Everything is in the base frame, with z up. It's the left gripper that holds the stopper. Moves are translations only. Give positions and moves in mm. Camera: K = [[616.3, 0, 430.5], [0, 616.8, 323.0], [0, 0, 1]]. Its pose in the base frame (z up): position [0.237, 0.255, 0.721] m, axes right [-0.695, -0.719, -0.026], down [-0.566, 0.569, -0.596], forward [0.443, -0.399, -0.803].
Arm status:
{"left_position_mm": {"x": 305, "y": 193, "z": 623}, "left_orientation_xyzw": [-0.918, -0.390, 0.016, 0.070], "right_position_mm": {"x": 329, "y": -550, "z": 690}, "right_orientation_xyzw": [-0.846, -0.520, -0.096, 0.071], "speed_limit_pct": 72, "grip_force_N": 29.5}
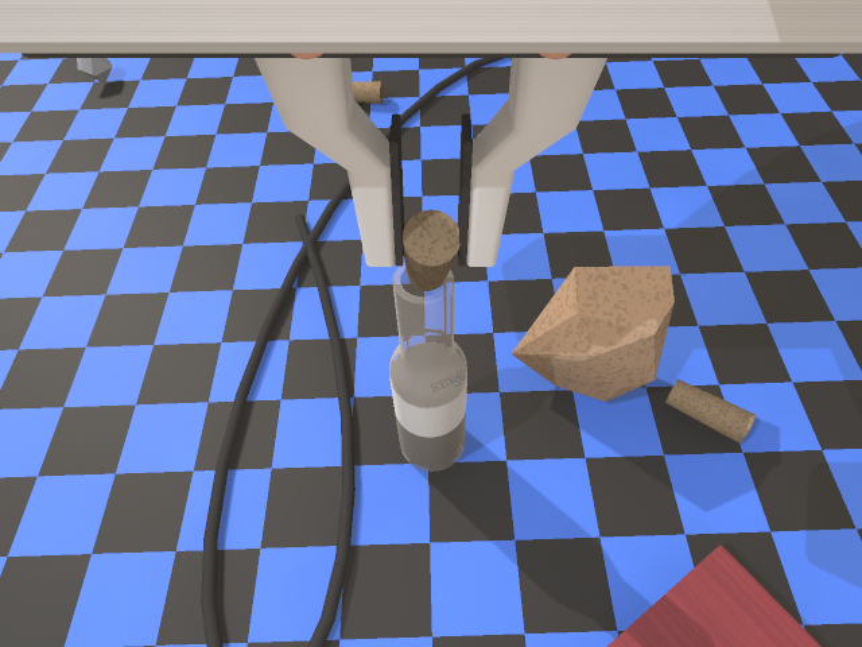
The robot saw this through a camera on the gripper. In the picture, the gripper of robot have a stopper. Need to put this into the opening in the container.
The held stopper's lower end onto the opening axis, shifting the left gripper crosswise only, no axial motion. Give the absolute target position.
{"x": 305, "y": 194, "z": 623}
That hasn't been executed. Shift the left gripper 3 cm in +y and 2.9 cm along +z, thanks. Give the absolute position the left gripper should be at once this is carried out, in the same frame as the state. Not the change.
{"x": 305, "y": 223, "z": 652}
